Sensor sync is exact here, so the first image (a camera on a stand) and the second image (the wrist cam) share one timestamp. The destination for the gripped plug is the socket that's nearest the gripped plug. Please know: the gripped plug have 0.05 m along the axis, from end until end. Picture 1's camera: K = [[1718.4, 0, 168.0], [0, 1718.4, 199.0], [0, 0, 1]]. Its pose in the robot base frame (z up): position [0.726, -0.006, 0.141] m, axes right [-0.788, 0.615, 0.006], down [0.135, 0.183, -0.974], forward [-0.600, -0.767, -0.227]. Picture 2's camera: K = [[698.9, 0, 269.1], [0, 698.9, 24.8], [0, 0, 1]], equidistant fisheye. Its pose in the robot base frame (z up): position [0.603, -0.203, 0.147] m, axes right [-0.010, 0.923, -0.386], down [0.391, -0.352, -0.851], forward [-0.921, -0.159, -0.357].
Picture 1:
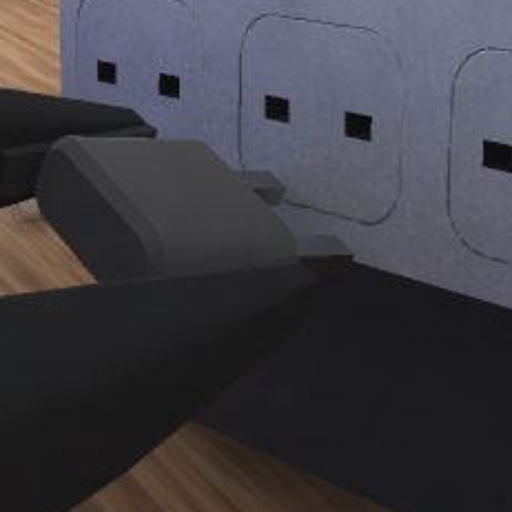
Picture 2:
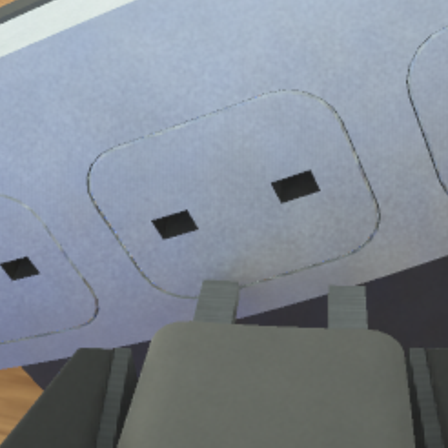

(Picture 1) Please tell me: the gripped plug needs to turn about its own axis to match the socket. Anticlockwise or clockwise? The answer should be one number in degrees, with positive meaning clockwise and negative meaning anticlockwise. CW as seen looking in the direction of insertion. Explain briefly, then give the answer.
Across its tip, its midline runs from x=304, y=228 to x=312, y=211
Matched to the socket, that would run from x=307, y=230 to x=309, y=209
So it's rolled about 23° clockwise
Final answer: -23

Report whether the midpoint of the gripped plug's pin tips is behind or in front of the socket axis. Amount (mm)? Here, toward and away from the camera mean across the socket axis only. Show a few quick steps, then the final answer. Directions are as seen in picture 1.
Picture 1: tip at x=308, y=220, socket at x=316, y=117
Picture 2: tip at x=283, y=290, socket at x=233, y=207
Let g be the gap along the axis, d the offset away from picture 1's camera, and s the offset downward in picture 1
s ≈ 18.6 mm
In picture 1 it looks 4.2 mm out along the axis: 0.74 g + 0.67 d - 0.03 s = 4.2
In picture 2 it looks 10.0 mm across the axis (right is positive): -0.71 d + 0.7 s = 10.0
Solving: g = 2.6 mm, d = 4.3 mm
Final answer: Behind, 4.3 mm

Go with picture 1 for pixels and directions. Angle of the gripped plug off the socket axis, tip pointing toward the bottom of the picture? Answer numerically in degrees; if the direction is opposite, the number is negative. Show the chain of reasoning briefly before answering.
Tip at x=308, y=220
50 mm back along its center line: x=89, y=224
If it were straight, that would be at x=90, y=262
The difference has a component of 37.1 px toward the top of the picture
At about 5.91 px/mm, that's 37.1 / 5.91 = 6.3 mm
Its tail end leans asin(6.3 / 50) = 7° that way, so its tip points toward the bottom of the picture
Final answer: +7

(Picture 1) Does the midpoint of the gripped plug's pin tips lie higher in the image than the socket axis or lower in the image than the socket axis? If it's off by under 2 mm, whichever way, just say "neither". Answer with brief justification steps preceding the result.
Tip at x=308, y=220, socket at x=316, y=117
Gap along the axis ≈ 2.5 mm
Pushed straight in, it lands at x=318, y=218
Its miss has a component of 99.5 px toward the bottom of the picture
Scale that way ≈ 5.36 px/mm
Offset = 99.5 / 5.36 = 18.6 mm
Final answer: Lower

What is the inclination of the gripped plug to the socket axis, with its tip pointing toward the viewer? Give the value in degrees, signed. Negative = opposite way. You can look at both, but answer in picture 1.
-1
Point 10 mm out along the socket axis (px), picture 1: x=276, y=123
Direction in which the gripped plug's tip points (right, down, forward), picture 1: [0.79, -0.01, 0.61]
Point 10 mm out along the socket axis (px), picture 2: x=230, y=246
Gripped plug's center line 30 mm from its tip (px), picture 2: x=271, y=415
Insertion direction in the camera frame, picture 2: [0.01, -0.39, 0.92]
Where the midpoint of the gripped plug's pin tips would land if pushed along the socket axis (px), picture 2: x=283, y=281

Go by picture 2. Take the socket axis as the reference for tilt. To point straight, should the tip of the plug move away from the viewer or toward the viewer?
toward

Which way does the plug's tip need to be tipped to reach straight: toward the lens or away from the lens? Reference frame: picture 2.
Toward the lens, by 6°.

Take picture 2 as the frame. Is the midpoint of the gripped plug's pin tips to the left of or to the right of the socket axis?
Right

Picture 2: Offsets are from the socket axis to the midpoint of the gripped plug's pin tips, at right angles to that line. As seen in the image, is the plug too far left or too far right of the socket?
Too far right
